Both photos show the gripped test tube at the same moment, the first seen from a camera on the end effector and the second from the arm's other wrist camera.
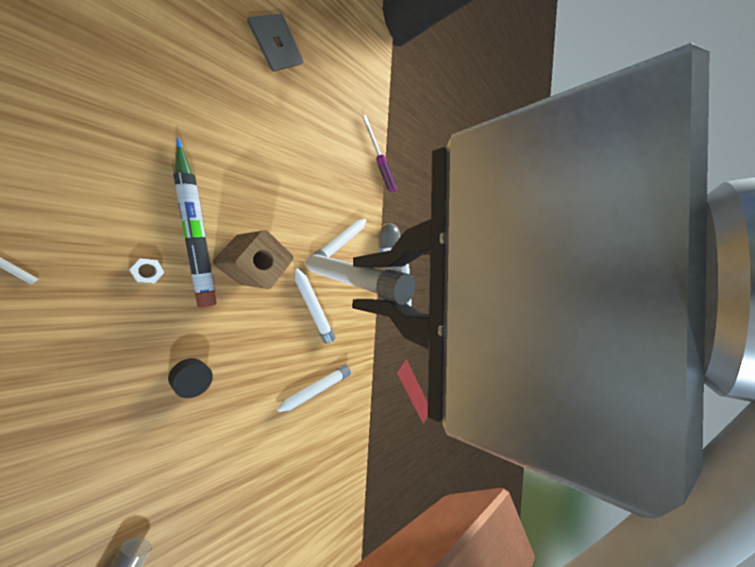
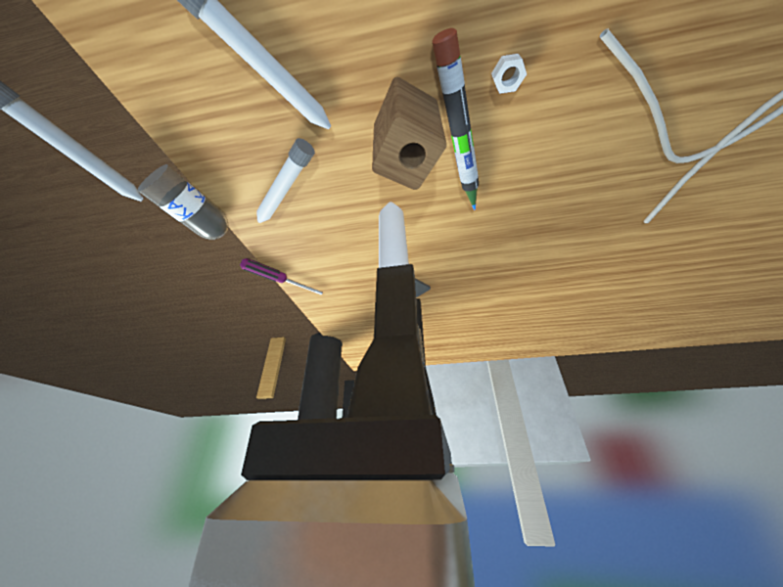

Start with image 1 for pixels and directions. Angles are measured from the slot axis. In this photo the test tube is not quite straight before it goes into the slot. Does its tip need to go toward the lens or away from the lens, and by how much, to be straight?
Toward the lens, 3°
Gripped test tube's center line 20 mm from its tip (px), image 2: [392, 227]
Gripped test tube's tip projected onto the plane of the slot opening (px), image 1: [280, 261]
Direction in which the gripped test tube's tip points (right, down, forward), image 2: [-0.03, -0.74, 0.68]
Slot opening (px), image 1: [263, 260]
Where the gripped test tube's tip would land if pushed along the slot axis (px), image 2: [390, 161]

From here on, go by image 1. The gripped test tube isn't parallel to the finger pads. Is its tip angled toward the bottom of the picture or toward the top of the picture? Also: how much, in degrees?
11° up
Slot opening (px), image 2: [412, 156]
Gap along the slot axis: 39 mm
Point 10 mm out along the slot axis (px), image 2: [413, 166]
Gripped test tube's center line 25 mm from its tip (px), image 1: [327, 266]

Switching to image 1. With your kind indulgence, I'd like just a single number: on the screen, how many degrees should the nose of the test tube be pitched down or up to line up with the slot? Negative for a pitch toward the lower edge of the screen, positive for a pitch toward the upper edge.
-8°
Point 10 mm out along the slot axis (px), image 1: [269, 260]
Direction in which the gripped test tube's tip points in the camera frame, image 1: [-0.68, -0.20, 0.70]
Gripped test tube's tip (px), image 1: [307, 261]

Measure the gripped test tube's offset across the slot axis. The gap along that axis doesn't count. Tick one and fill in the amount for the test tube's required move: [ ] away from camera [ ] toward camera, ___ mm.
Toward camera, 13 mm
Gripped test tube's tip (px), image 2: [390, 204]
